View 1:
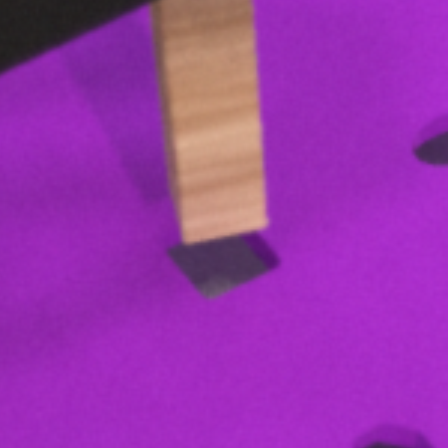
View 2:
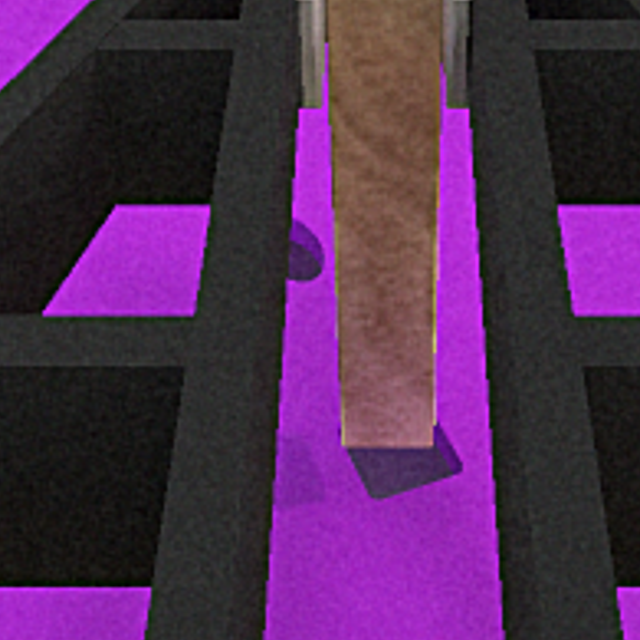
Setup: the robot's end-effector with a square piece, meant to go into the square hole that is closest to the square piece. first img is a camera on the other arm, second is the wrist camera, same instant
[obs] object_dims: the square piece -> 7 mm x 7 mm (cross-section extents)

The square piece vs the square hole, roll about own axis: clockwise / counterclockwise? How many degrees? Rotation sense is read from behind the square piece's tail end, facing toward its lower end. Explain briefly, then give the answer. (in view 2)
Across its lower end, its midline runs from (342, 407) to (432, 406)
Matched to the square hole, that would run from (345, 422) to (428, 391)
So it's rolled about 23° clockwise
Answer: 23° clockwise
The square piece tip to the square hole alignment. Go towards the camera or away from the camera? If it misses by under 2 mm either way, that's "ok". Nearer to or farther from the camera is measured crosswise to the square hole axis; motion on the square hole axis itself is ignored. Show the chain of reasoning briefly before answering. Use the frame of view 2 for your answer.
View 2: lower end at (387, 407), square hole at (399, 448)
View 1: lower end at (217, 204), square hole at (218, 250)
Let g be the gap along the axis, d the offset away from view 2's camera, and s the offset to the right in view 2
s ≈ -1.1 mm
In view 2 it looks 3.0 mm out along the axis: 0.68 g + 0.74 d = 3.0
In view 1 it looks -0.8 mm across the axis (right is positive): 0.95 d + 0.32 s = -0.8
Solving: g = 4.9 mm, d = -0.5 mm
Answer: ok
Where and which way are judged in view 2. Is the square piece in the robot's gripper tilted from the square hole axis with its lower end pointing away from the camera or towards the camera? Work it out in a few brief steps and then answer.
If it were straight, the square piece would be seen about 44° from end-on
It's seen about 34° from end-on
Its tail end leans 44 - 34 = 10° towards the camera, so its lower end points away from the camera
Answer: Away
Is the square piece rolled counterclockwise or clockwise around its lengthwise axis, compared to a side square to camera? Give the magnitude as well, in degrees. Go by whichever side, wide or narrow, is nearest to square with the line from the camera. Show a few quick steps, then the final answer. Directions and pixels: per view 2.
Across its lower end, its midline runs from (342, 407) to (432, 406)
Square to the camera, that would run from (342, 407) to (432, 406)
So it's rolled about 0°
Answer: 0°
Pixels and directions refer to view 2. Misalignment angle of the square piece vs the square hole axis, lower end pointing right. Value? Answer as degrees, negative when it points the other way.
1
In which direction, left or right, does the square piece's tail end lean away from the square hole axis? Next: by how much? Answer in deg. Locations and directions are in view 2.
1° left
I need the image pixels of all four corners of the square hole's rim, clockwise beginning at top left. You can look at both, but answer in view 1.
(153, 237), (231, 200), (285, 264), (206, 301)
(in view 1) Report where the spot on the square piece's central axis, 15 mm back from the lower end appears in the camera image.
(206, 85)
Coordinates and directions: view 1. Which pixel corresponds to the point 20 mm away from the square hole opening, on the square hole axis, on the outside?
(248, 93)
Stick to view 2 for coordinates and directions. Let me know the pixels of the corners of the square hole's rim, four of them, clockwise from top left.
(334, 427), (425, 399), (467, 471), (372, 502)
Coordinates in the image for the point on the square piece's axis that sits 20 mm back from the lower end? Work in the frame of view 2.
(386, 235)
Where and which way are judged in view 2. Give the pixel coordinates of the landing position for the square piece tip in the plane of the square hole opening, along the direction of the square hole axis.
(386, 453)
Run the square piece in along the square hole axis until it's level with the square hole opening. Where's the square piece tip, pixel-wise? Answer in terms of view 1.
(210, 241)
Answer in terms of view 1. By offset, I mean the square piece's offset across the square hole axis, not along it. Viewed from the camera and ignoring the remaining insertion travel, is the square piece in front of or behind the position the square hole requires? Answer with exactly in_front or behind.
behind
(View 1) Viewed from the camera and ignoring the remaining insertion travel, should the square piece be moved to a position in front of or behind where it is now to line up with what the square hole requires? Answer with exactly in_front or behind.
in_front
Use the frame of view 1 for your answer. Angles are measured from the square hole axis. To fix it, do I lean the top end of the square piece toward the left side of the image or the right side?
Right side
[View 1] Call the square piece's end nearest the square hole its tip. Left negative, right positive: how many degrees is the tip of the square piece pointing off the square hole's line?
9°
